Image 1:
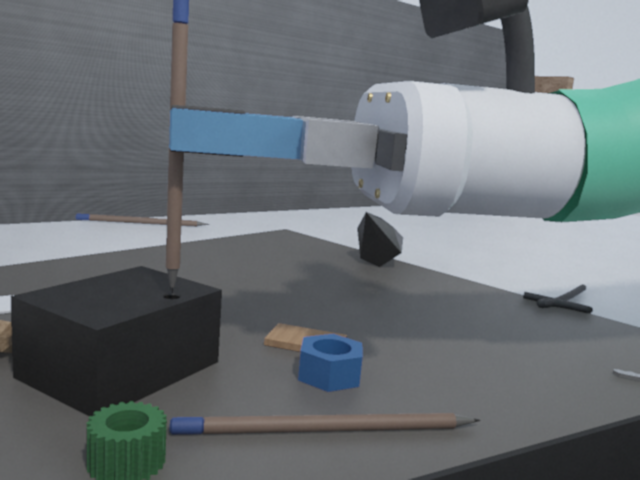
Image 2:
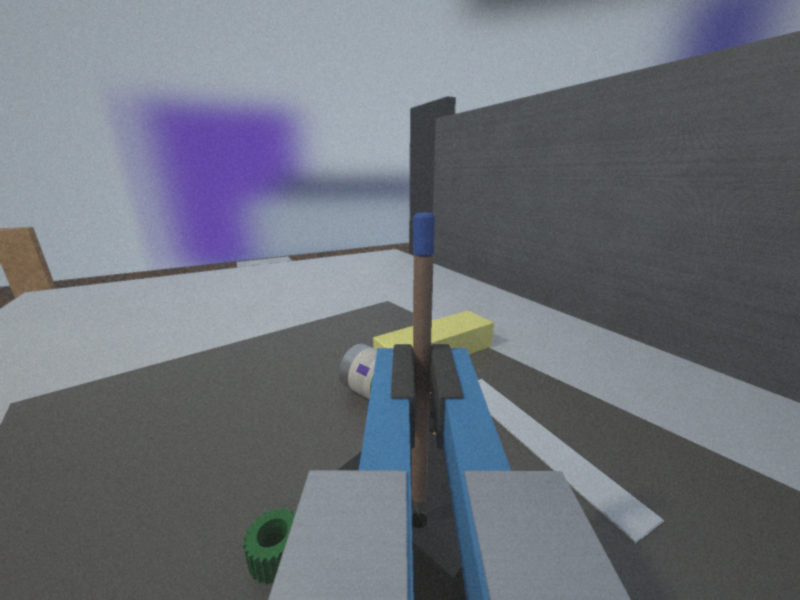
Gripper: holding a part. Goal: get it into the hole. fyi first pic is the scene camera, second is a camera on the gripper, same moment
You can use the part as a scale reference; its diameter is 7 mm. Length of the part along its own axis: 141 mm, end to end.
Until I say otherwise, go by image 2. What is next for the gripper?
It's lined up and straight, so slide it straight in.
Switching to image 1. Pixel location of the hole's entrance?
(171, 296)
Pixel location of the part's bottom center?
(171, 293)
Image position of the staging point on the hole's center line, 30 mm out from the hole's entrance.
(173, 237)
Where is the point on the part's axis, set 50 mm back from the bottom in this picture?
(175, 193)
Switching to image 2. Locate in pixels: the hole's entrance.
(418, 519)
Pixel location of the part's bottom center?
(418, 516)
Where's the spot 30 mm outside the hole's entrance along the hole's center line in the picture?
(419, 471)
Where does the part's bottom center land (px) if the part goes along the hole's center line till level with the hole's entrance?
(418, 519)
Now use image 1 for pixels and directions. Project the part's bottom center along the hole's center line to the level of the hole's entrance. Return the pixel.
(171, 296)
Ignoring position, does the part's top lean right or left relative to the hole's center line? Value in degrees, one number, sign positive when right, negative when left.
0.0
